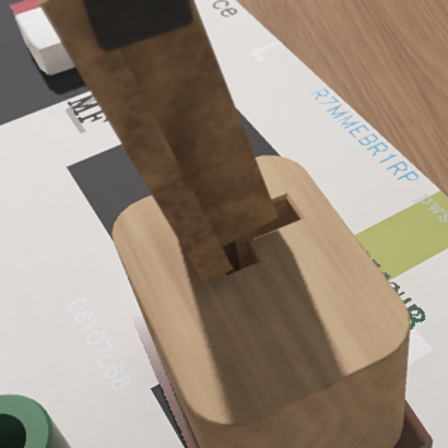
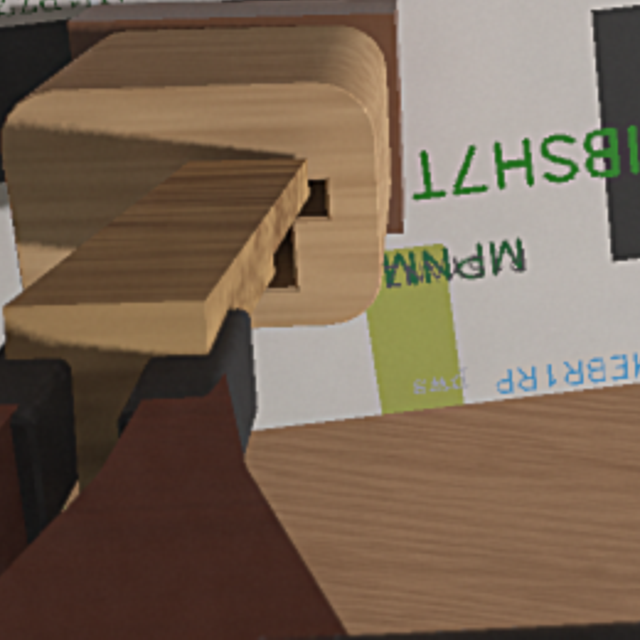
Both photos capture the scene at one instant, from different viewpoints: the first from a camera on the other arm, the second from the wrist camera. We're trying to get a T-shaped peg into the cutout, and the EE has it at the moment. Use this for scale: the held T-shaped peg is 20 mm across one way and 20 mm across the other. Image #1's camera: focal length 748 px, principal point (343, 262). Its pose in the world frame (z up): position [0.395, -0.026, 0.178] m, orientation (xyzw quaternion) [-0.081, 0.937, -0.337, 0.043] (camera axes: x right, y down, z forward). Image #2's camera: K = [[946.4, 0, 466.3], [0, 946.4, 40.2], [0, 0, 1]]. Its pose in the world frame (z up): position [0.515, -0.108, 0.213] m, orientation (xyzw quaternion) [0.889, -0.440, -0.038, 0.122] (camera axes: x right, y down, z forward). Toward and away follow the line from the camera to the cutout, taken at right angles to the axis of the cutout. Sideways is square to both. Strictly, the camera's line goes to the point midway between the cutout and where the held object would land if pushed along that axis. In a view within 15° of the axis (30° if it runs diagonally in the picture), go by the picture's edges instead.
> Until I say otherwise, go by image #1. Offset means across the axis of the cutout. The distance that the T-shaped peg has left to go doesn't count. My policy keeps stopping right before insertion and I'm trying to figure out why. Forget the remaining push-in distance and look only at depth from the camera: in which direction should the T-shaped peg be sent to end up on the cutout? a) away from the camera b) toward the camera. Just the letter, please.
a
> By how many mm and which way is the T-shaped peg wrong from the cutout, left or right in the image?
5 mm left
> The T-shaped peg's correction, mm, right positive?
5 mm
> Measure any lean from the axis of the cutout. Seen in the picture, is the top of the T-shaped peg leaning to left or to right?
left
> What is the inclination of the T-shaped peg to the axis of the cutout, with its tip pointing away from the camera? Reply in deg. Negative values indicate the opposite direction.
4
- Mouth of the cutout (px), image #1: (251, 223)
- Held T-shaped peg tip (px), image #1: (229, 228)
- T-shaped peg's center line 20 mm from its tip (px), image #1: (199, 165)
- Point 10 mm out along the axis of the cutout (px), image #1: (245, 190)
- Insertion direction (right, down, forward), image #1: [0.03, 0.64, 0.77]
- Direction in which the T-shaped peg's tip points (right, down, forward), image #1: [0.16, 0.55, 0.82]
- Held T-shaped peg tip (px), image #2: (250, 217)
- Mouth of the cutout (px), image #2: (269, 237)
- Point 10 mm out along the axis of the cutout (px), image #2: (259, 264)
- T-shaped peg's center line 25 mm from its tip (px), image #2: (214, 264)
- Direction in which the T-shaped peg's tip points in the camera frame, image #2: [-0.02, -0.09, 1.00]
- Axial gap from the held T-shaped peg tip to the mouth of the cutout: 4 mm
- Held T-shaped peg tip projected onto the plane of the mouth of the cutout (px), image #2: (254, 208)
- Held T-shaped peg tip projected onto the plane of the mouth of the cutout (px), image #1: (231, 239)
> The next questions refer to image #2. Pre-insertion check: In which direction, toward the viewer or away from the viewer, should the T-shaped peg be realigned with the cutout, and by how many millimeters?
Away from the viewer, 4 mm
